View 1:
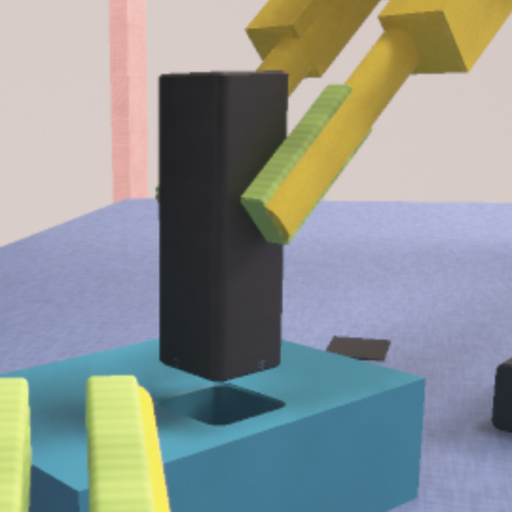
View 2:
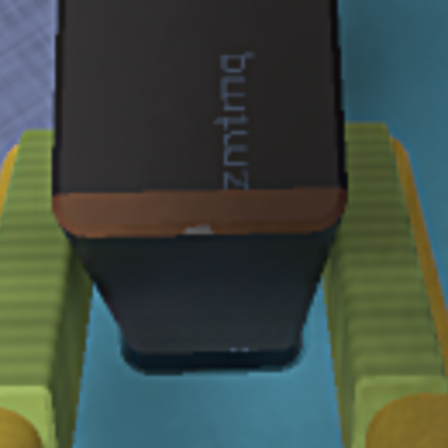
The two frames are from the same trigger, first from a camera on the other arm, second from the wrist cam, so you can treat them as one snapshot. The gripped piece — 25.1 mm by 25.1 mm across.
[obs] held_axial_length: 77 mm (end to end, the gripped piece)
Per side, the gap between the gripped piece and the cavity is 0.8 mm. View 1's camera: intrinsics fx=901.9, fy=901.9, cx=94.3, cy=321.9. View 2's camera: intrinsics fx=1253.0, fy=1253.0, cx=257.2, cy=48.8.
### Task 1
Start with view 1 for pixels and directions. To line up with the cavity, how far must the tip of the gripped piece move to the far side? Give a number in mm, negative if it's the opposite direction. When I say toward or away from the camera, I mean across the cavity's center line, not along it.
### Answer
0.1
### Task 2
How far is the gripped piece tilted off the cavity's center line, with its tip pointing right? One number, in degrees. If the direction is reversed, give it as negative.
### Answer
-0.2
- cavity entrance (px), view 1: (219, 402)
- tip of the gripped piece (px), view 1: (219, 364)
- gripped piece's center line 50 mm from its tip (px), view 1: (221, 180)
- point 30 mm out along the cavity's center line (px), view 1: (220, 296)
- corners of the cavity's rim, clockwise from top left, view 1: (151, 400), (221, 381), (289, 404), (217, 426)
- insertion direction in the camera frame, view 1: [0.03, 0.97, 0.25]
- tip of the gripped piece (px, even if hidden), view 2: (212, 263)
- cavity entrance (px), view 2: (213, 278)
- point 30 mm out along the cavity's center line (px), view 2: (210, 235)
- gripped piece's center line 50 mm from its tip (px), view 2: (205, 172)
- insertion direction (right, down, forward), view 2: [-0.02, 0.36, 0.93]
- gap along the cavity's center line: 11.0 mm
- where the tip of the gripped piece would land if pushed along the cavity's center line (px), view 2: (213, 277)
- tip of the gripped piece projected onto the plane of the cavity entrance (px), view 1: (219, 402)
